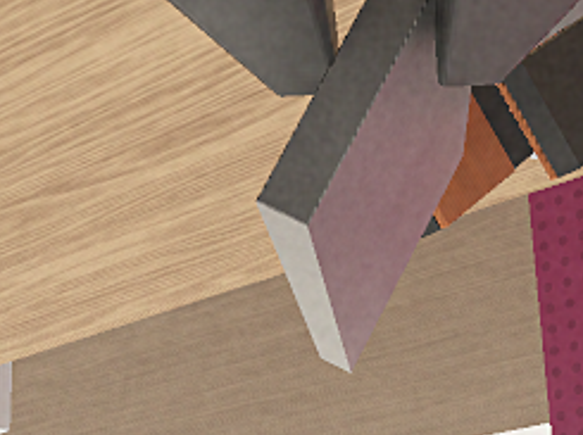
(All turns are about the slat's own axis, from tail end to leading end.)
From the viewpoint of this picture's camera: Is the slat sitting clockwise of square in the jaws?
yes
